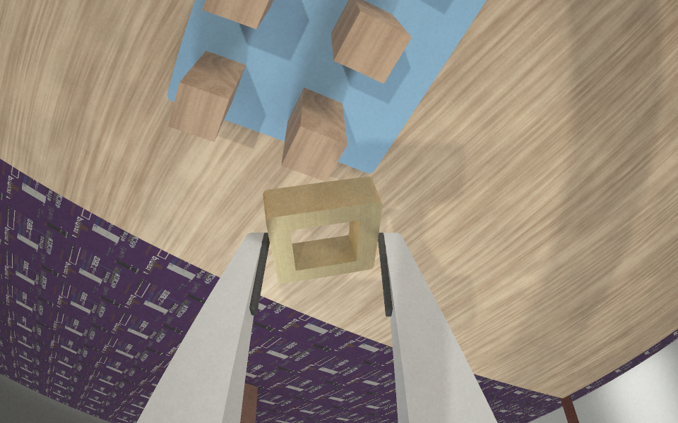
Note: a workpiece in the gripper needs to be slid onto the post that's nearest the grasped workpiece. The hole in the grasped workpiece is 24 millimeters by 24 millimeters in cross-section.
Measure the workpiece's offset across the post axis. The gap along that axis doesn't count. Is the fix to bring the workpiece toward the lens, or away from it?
Toward the lens, 3 mm.

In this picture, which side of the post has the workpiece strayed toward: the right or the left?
It has strayed toward the right.

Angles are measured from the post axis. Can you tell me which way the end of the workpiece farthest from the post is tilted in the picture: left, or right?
Right

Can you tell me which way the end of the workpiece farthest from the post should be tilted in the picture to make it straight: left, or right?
Left

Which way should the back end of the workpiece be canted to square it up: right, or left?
It should be canted left.

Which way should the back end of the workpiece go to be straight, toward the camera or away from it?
Toward the camera, by 5.4°.

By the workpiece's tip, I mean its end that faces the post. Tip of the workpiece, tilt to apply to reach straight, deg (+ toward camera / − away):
-5.4°

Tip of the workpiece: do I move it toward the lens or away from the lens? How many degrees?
Away from the lens, 5.4°

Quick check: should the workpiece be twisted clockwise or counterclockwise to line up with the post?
clockwise

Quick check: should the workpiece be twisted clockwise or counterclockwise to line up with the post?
clockwise

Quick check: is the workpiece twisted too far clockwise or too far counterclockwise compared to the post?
counterclockwise
